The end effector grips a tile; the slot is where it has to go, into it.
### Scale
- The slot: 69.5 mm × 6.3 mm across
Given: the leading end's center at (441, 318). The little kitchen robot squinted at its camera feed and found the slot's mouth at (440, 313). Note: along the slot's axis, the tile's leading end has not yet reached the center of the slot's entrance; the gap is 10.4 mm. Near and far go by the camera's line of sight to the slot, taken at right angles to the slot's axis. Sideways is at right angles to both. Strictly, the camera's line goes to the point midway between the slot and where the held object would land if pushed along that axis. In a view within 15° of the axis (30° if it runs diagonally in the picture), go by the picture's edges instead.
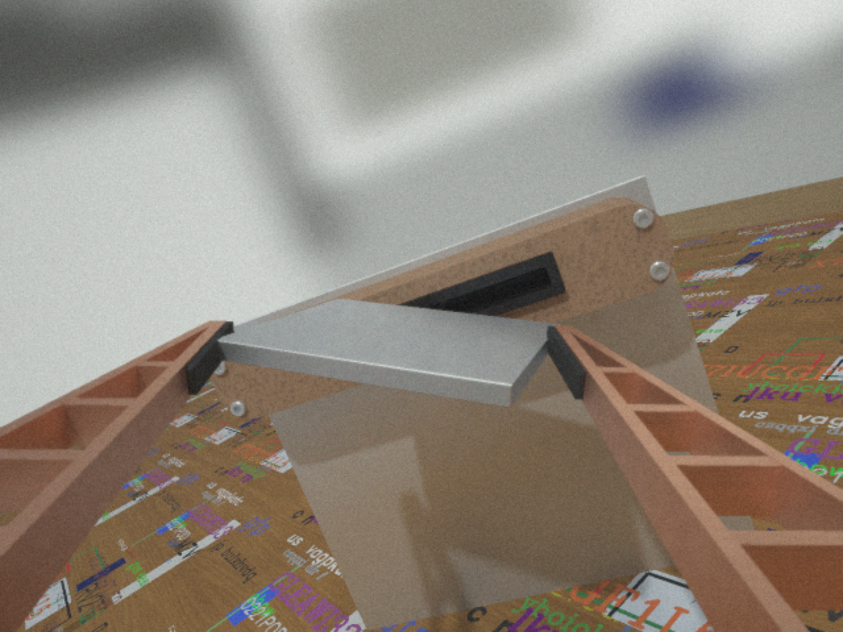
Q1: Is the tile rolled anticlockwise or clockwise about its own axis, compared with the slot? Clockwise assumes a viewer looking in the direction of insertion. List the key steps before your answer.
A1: Across its leading end, its midline runs from (441, 325) to (441, 310)
Matched to the slot, that would run from (444, 325) to (439, 310)
So it's rolled about 23° clockwise
=> clockwise

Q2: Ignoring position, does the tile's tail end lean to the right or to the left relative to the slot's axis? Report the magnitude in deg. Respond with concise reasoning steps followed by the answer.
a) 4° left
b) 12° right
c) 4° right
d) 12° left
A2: Leading end at (441, 318)
50 mm back along its center line: (366, 361)
If it were straight, that would be at (409, 377)
The difference has a component of 46.2 px to the left
At about 4.61 px/mm, that's 46.2 / 4.61 = 10.0 mm
Its tail end leans asin(10.0 / 50) = 12° that way, so its leading end points to the right
=> d

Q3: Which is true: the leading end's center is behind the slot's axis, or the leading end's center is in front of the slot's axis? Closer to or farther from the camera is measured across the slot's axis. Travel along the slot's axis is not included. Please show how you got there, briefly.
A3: Leading end at (441, 318), slot at (440, 313)
Gap along the axis ≈ 10.4 mm
Pushed straight in, it lands at (446, 309)
Its miss has a component of 6.3 px toward the viewer
Scale that way ≈ 3.11 px/mm
Offset = 6.3 / 3.11 = 2.0 mm
=> in front

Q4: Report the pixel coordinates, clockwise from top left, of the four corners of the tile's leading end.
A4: (338, 298), (559, 323), (558, 340), (338, 313)

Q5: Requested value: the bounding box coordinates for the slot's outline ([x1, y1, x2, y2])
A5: [336, 266, 552, 355]

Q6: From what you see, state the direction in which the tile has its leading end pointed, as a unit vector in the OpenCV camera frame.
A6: [0.36, -0.18, 0.92]

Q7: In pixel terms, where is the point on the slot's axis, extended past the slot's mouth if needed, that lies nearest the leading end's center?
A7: (435, 322)
